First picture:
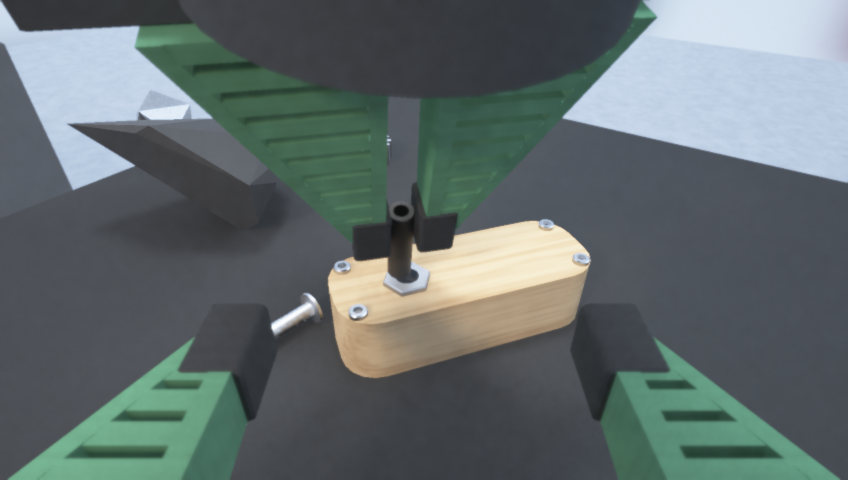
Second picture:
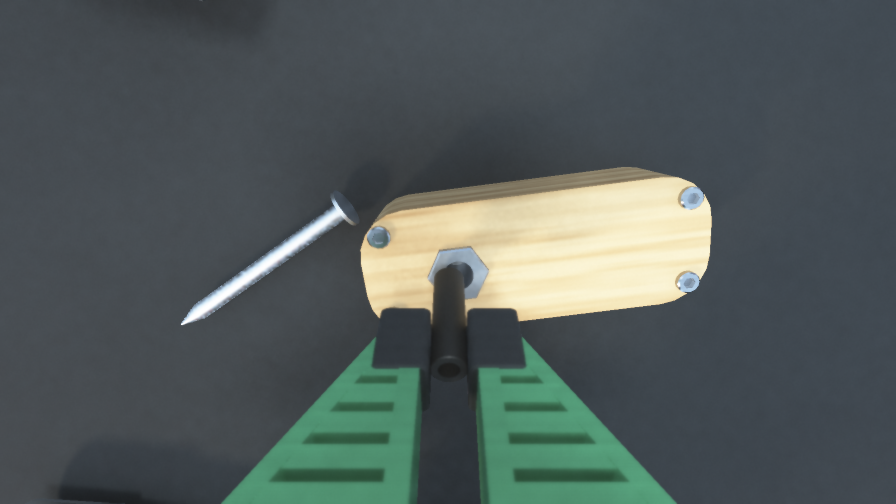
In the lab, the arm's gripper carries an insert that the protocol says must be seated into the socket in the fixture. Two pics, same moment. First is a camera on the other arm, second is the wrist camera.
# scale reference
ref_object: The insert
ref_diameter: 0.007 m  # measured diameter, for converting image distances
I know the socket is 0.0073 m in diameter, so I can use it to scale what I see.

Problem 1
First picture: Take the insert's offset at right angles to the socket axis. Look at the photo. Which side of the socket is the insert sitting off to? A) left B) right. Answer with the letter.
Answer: A
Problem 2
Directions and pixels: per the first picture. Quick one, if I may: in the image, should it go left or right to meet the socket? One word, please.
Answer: right
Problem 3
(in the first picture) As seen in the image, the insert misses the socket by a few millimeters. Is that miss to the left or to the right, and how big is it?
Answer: To the left, 2.3 mm
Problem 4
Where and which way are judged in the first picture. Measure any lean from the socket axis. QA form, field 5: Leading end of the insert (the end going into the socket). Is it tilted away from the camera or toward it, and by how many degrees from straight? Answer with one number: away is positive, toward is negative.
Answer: 17°
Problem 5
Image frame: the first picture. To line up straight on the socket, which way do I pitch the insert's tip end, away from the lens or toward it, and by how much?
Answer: Toward the lens, 17°
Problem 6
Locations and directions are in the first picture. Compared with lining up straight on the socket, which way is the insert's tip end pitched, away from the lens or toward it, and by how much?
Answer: Away from the lens, 17°
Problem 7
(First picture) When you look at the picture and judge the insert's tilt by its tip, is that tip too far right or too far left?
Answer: The tip is too far left.
